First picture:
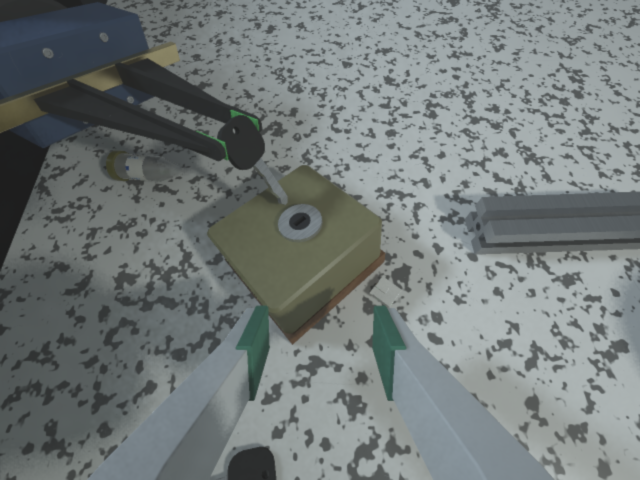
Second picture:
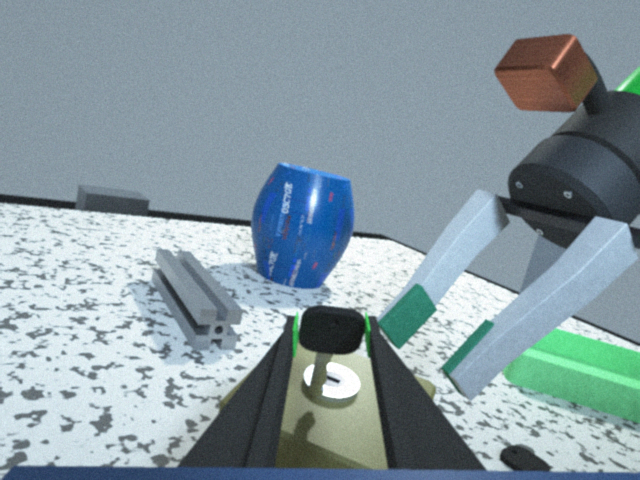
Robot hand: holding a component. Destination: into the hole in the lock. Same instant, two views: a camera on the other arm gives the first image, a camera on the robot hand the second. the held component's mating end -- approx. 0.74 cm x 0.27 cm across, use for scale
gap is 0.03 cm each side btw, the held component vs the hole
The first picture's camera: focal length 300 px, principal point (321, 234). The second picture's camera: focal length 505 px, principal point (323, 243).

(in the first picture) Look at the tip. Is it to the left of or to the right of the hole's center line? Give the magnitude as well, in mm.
left, 5 mm

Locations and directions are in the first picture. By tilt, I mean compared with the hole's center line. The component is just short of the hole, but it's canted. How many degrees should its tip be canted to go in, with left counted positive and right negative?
+14°

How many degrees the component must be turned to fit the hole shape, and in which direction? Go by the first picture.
23° clockwise

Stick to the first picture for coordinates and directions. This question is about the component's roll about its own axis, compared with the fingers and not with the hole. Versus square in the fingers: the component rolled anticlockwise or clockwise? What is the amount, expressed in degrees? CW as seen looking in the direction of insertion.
clockwise, 2 deg

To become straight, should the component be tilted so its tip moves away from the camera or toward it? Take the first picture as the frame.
It should be tilted so its tip moves away from the camera.

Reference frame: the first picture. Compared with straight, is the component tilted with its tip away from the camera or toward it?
It's tilted with its tip toward the camera.

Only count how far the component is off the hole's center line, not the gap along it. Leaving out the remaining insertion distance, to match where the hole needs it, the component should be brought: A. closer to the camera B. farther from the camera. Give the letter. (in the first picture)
A

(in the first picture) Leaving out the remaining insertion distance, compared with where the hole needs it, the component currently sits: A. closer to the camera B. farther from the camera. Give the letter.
B
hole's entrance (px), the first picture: (299, 221)
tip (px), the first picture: (285, 203)
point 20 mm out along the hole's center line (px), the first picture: (292, 199)
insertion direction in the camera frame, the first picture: [0.13, 0.57, 0.81]
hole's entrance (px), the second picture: (332, 379)
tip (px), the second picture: (316, 393)
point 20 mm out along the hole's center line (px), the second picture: (339, 343)
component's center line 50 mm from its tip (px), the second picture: (333, 322)
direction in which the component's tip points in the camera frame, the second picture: [-0.14, 0.74, 0.66]
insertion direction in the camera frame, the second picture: [-0.17, 0.92, 0.34]
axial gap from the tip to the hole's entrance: 2 mm
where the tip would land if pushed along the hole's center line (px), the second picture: (315, 396)
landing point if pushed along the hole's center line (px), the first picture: (285, 205)
